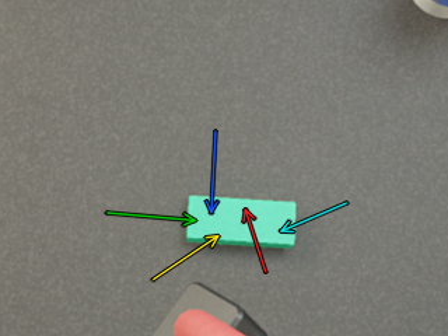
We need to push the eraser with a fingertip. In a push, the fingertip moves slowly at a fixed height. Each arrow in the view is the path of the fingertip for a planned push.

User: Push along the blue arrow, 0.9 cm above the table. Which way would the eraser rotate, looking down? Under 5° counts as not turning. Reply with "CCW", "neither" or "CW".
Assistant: CCW
